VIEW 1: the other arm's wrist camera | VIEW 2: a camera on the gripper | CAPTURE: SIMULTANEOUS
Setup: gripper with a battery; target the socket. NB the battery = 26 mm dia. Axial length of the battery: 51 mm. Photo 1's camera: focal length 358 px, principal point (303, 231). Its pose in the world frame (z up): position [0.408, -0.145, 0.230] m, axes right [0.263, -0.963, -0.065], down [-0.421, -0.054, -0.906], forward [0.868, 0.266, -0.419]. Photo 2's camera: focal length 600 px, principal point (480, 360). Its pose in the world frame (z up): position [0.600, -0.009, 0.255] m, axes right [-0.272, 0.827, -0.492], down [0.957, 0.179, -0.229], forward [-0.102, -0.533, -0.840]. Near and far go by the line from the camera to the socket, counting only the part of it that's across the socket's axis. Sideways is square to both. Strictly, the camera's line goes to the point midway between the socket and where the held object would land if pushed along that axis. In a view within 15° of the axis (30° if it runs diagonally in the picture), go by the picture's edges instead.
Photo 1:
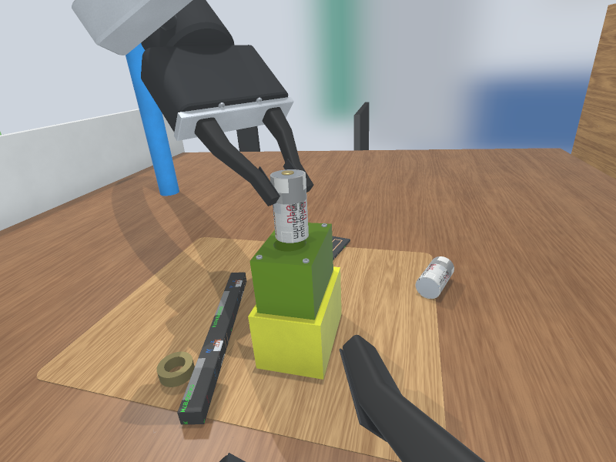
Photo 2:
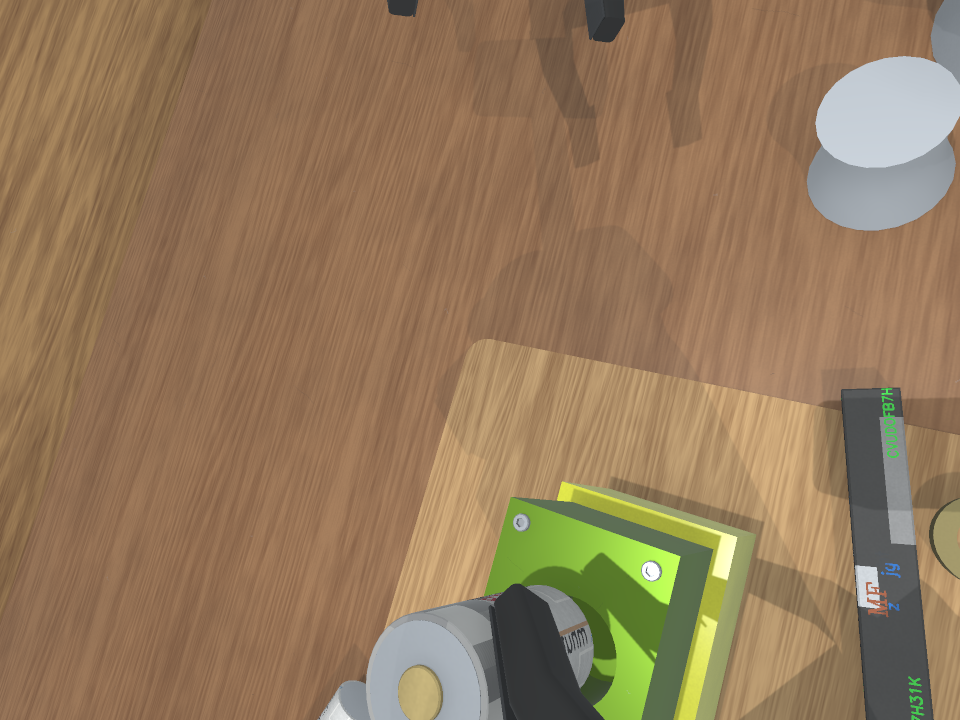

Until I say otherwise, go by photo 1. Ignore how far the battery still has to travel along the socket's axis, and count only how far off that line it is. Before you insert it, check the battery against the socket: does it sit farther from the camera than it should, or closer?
Closer
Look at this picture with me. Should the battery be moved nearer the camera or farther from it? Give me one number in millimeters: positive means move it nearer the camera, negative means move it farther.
-3.3 mm
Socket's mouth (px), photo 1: (289, 243)
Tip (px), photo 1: (292, 236)
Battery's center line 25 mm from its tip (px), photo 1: (290, 206)
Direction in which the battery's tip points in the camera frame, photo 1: [0.05, 0.91, 0.41]
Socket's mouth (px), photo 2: (564, 651)
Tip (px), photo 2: (542, 641)
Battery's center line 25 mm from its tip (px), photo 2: (492, 663)
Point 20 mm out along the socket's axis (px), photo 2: (531, 667)
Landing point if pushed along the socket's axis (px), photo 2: (555, 636)
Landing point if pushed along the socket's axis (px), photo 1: (292, 245)
